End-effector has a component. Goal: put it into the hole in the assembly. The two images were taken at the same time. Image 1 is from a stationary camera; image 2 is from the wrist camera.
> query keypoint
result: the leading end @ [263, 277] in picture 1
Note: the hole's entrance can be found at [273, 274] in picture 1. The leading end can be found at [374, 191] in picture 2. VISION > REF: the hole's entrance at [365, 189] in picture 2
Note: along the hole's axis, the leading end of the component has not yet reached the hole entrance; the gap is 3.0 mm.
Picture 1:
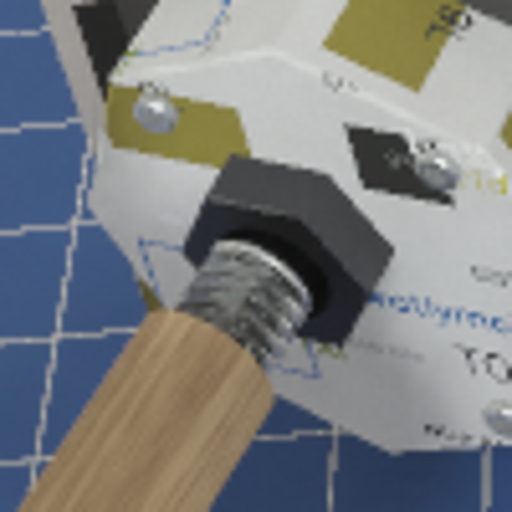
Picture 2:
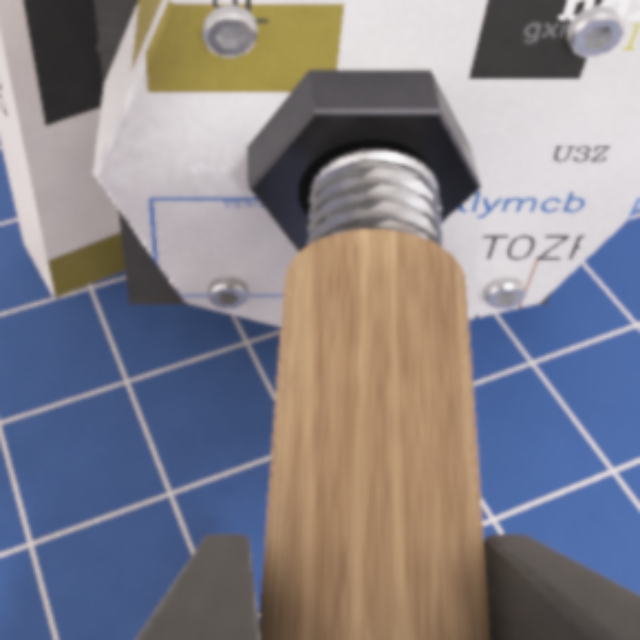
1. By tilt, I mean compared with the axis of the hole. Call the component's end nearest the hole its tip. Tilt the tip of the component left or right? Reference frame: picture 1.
Left
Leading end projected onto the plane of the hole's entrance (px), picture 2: [371, 174]
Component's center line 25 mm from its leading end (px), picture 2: [373, 366]

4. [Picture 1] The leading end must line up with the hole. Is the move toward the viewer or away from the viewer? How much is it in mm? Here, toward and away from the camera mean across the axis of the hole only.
2.6 mm away
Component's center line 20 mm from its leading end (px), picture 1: [186, 397]
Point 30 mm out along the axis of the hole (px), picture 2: [394, 388]
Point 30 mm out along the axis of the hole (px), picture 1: [174, 450]
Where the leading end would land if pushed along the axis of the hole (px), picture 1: [272, 260]

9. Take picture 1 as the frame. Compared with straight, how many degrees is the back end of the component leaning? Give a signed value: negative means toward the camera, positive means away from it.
+7°
